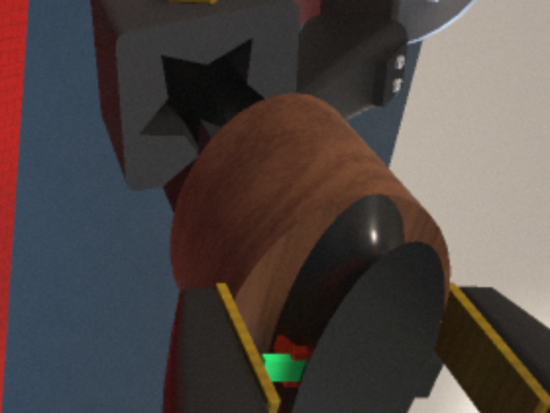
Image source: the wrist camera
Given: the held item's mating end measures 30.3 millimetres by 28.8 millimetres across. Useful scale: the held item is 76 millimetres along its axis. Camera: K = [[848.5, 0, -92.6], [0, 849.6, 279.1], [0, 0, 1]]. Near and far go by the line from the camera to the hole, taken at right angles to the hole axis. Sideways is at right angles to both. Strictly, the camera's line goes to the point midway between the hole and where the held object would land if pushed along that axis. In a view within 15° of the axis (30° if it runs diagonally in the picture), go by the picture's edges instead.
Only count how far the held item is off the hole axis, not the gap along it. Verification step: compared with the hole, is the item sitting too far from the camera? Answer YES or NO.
YES
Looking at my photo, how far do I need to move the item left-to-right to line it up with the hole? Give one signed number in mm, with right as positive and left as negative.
+3.3 mm
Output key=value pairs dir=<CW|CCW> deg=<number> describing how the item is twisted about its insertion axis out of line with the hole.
dir=CW deg=11
